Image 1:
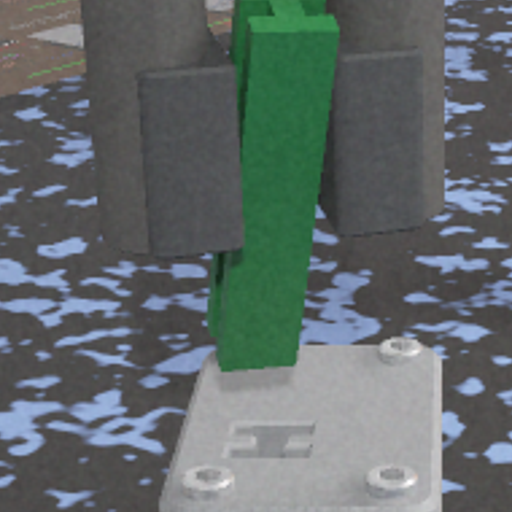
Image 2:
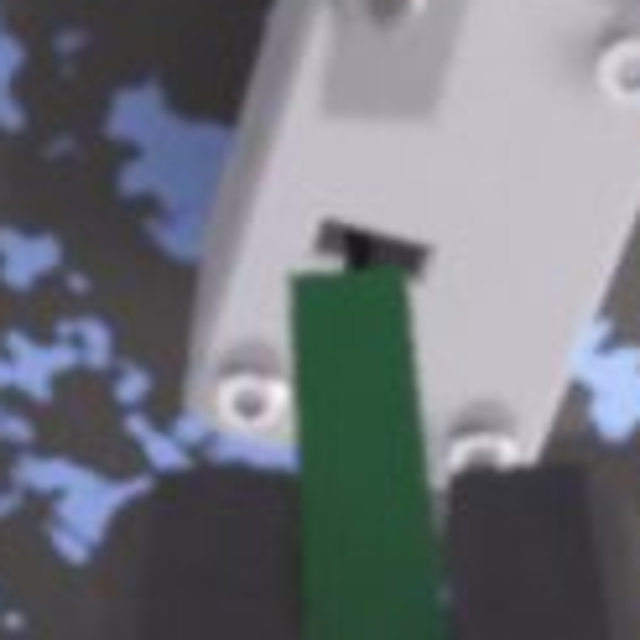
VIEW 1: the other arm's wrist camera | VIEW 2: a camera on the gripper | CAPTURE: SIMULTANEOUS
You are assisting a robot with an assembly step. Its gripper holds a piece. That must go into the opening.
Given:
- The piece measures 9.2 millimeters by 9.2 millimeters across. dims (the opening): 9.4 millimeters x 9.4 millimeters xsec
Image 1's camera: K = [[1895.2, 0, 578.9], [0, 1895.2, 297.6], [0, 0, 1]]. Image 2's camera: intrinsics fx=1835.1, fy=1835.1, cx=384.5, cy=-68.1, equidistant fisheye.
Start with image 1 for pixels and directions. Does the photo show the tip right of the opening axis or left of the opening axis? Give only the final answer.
left
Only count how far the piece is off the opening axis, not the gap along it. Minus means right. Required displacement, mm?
-1.8 mm
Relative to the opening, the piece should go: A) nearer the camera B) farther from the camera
A
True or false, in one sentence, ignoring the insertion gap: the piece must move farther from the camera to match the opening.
False, it must not move farther from the camera.
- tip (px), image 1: (251, 343)
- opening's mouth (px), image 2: (359, 281)
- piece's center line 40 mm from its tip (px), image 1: (280, 70)
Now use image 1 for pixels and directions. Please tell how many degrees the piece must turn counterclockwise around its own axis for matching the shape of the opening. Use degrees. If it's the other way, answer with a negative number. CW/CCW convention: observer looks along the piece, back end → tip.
-18
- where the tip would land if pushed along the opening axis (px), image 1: (254, 428)
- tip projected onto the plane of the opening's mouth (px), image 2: (345, 243)
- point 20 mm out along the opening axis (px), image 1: (264, 286)
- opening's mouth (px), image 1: (269, 438)
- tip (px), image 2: (347, 309)
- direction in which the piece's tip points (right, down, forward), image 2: [-0.07, -0.61, 0.79]
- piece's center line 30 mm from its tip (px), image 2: (372, 638)
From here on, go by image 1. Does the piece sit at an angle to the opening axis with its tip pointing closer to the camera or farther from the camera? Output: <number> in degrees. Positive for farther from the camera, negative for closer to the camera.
20
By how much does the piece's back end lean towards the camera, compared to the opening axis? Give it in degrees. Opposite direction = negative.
20
